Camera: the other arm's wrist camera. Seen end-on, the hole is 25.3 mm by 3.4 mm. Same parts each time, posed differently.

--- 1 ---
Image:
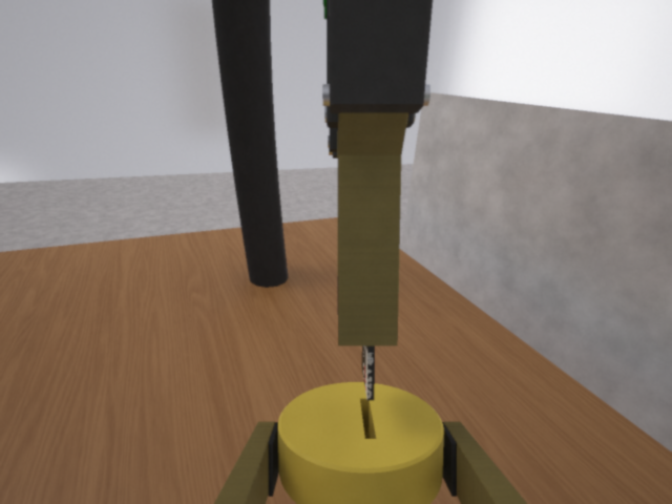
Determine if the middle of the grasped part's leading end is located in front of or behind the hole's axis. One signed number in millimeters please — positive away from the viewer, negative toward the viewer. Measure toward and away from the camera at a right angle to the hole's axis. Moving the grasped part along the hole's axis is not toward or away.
0.0
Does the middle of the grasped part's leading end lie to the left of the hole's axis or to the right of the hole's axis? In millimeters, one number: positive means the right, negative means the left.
0.0
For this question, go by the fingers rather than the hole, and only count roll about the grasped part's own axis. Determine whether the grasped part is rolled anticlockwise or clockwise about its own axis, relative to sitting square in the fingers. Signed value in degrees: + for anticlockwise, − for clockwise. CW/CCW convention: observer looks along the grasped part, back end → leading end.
0
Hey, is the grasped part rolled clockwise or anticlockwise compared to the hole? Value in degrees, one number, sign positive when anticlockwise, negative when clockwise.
0
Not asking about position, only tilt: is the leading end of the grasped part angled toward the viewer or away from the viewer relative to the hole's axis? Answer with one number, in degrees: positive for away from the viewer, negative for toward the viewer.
0
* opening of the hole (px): (367, 416)
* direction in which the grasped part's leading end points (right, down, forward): [0.00, 1.00, 0.09]
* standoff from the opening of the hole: 11.5 mm

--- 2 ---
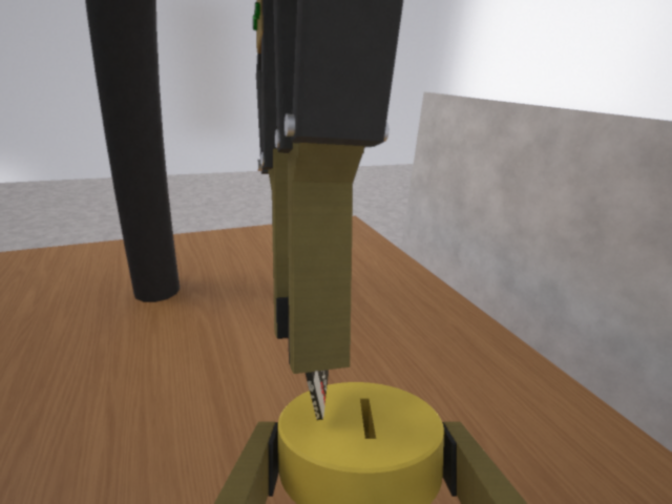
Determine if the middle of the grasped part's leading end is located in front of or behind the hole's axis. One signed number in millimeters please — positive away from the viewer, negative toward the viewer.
3.7
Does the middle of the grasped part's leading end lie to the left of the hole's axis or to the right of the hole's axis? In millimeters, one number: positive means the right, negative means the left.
-14.8
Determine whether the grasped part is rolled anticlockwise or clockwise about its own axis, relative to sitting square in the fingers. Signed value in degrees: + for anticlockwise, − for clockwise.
-22
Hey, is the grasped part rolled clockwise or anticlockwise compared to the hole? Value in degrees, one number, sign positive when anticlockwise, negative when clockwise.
-4
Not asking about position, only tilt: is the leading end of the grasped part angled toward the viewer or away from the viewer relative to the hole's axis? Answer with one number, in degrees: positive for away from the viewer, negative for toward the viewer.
13
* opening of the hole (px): (367, 416)
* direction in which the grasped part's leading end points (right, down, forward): [0.18, 0.94, 0.30]
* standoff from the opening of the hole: 5.7 mm

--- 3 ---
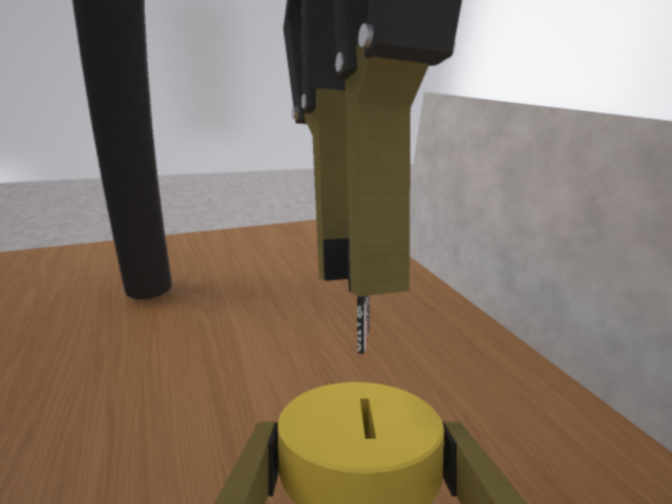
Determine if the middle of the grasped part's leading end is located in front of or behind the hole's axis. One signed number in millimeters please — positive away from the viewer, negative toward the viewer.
2.7
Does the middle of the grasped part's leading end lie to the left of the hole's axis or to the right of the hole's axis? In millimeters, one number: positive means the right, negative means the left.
-1.3
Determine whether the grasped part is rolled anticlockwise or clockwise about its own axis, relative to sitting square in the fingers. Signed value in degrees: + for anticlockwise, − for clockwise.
-29
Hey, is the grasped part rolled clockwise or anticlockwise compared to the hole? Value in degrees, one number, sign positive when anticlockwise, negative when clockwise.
-9
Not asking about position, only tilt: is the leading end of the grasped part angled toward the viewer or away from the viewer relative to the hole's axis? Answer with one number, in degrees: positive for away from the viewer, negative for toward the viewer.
0
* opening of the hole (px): (367, 416)
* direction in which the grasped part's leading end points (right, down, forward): [0.01, 1.00, 0.09]
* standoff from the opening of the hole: 24.9 mm
